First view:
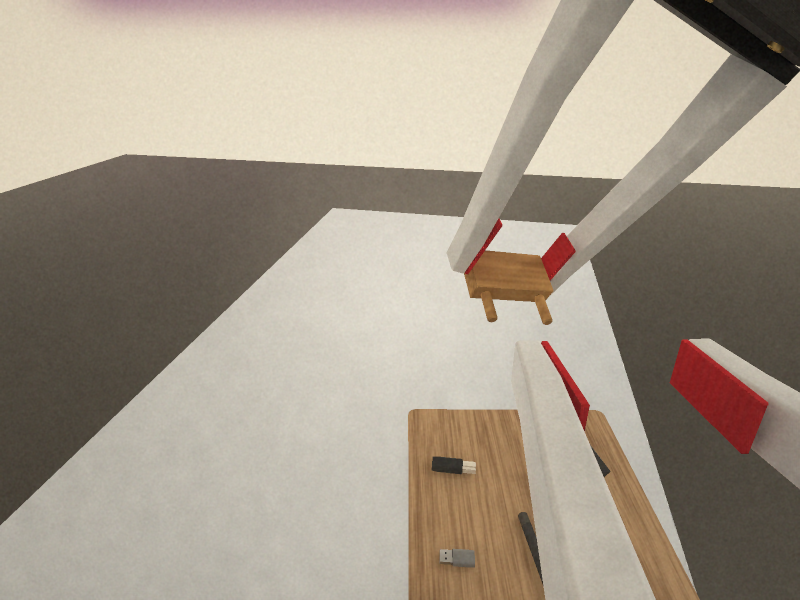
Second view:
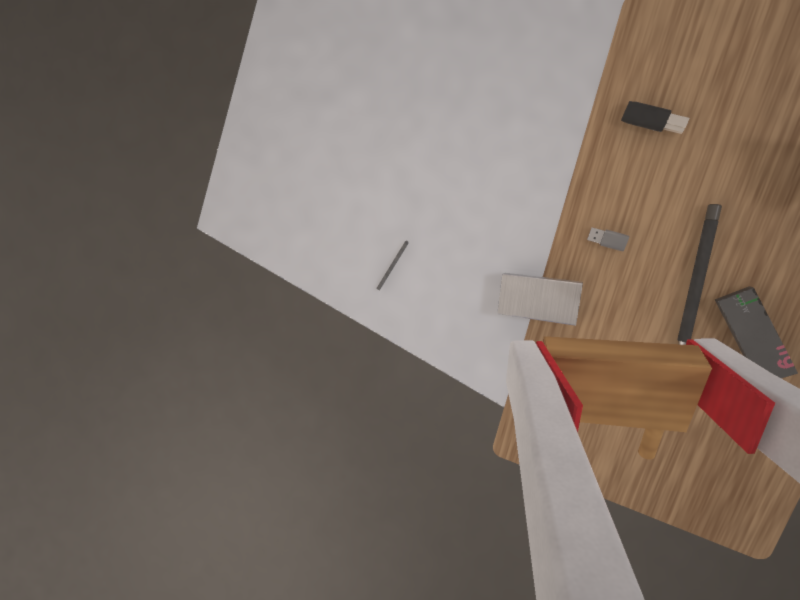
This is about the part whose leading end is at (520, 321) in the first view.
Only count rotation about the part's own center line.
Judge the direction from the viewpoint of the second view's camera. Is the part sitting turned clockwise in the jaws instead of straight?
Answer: Yes

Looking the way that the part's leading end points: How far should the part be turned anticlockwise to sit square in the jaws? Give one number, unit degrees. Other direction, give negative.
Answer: 11.9

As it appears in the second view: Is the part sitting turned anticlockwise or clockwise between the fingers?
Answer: Clockwise

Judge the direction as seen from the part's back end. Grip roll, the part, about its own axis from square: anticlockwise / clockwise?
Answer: Clockwise
